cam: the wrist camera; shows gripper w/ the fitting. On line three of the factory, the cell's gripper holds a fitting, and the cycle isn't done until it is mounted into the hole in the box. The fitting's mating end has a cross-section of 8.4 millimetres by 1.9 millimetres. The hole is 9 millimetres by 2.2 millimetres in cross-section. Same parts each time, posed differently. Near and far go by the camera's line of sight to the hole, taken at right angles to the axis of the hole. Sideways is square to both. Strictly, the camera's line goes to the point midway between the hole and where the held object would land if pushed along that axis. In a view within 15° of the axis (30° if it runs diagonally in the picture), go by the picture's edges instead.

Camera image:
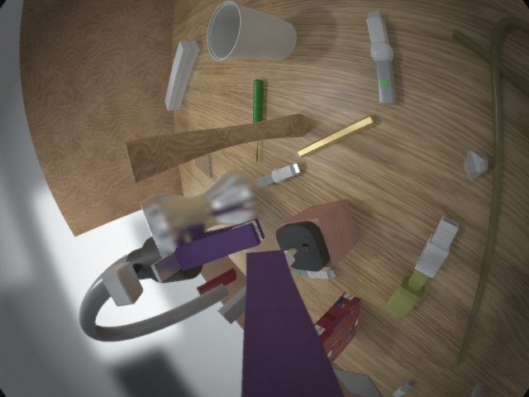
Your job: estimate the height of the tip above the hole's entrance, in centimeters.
1.1 cm

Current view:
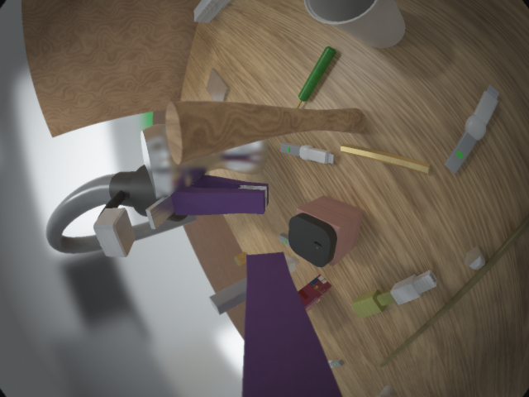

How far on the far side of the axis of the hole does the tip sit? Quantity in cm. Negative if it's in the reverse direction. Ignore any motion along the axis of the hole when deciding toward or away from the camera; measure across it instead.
0.0

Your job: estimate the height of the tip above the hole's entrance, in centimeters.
2.5 cm
